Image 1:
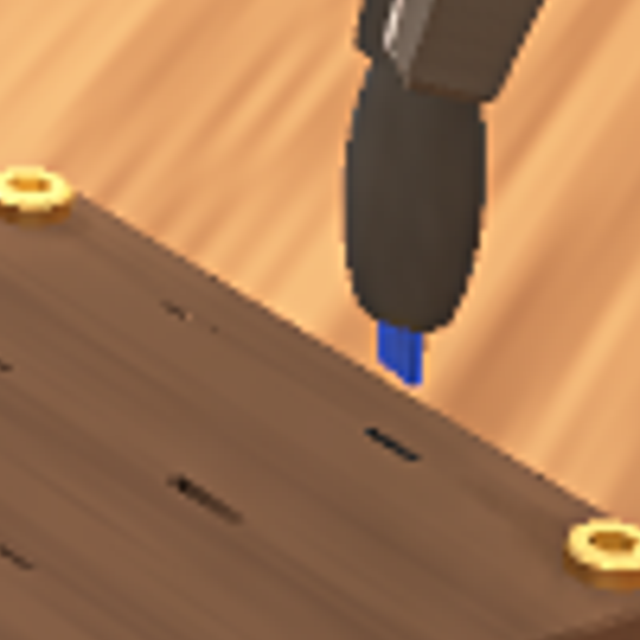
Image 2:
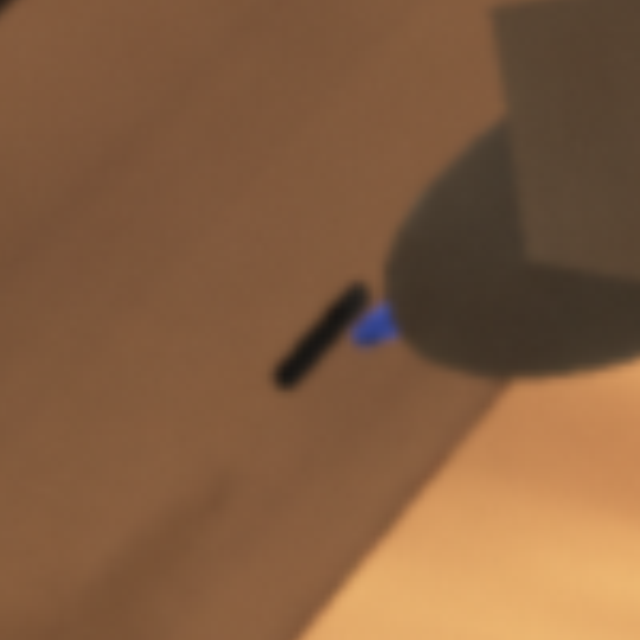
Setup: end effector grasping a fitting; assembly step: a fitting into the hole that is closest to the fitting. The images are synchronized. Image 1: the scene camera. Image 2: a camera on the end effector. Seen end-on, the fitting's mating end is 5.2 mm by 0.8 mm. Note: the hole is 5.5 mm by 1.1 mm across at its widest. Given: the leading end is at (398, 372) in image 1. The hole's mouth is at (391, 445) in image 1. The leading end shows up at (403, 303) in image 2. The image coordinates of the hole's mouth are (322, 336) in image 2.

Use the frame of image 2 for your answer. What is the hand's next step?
Roll the fitting 9° anticlockwise, as seen from its back end. Then slide it straight in.

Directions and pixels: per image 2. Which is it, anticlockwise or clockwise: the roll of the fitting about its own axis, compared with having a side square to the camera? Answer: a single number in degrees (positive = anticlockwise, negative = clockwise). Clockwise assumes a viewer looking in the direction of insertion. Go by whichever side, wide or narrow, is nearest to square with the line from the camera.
13
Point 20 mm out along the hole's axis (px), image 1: (414, 187)
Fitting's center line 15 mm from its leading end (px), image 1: (414, 178)
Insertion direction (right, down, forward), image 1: [-0.02, 0.94, 0.33]
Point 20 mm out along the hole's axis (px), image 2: (635, 205)
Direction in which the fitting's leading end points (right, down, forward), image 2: [-0.62, 0.22, 0.76]
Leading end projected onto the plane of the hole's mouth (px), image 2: (323, 336)
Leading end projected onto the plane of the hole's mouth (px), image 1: (391, 444)
